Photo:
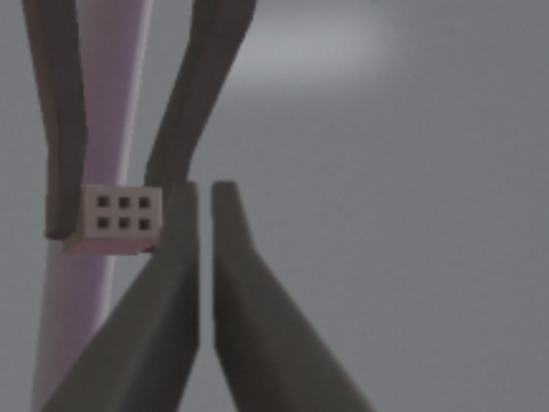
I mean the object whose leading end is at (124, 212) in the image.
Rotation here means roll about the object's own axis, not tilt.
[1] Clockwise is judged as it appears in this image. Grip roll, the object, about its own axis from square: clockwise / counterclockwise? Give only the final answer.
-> counterclockwise
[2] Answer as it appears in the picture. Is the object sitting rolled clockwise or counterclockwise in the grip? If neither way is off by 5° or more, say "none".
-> counterclockwise
